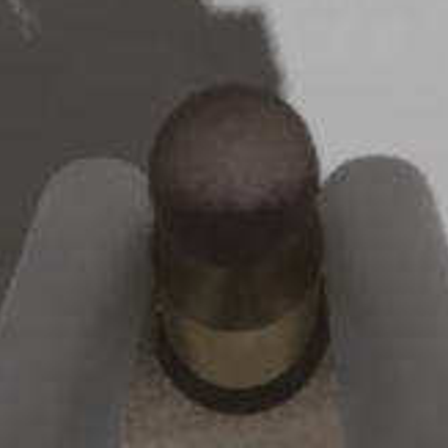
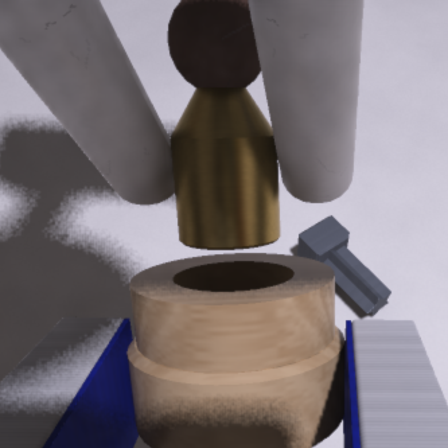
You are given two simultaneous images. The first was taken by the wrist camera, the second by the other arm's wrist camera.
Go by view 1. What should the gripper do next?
It's lined up and straight, so slide it straight in.
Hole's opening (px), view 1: (240, 310)
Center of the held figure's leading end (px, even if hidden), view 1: (239, 301)
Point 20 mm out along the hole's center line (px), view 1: (237, 226)
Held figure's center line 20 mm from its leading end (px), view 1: (235, 211)
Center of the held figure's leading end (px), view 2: (230, 240)
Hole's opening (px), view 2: (234, 275)
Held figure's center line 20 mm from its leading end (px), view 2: (221, 96)
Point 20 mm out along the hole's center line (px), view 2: (225, 138)
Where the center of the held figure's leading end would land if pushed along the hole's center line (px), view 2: (232, 276)
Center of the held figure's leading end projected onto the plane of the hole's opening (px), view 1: (240, 321)

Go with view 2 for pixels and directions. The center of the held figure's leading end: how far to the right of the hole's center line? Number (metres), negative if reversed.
-0.0002

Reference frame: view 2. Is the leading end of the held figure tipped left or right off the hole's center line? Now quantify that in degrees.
0°
